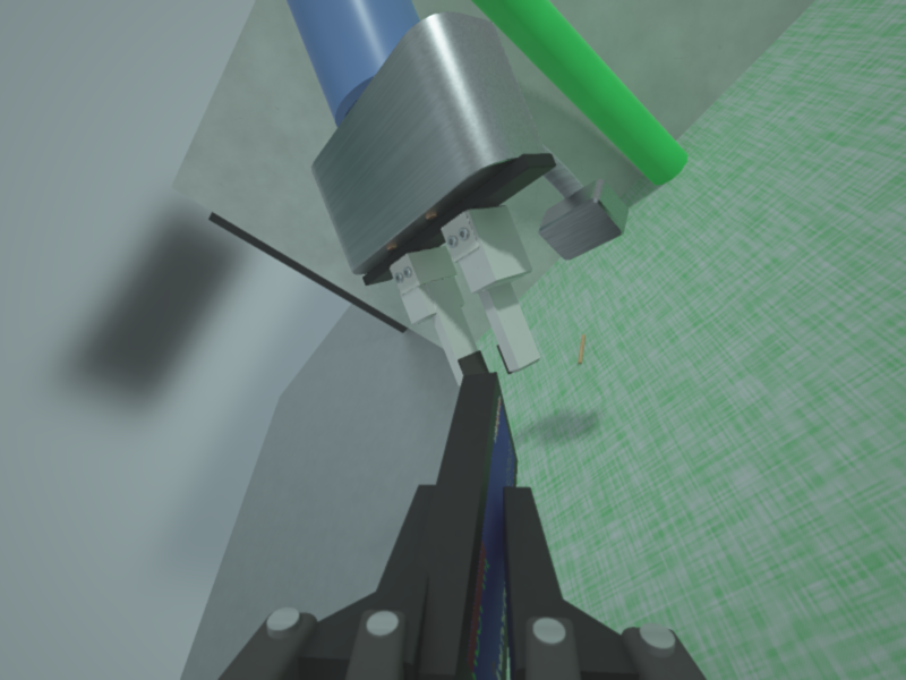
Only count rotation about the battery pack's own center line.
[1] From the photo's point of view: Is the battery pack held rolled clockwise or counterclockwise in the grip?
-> counterclockwise
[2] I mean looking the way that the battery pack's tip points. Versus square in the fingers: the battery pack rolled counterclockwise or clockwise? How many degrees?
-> counterclockwise, 12 deg
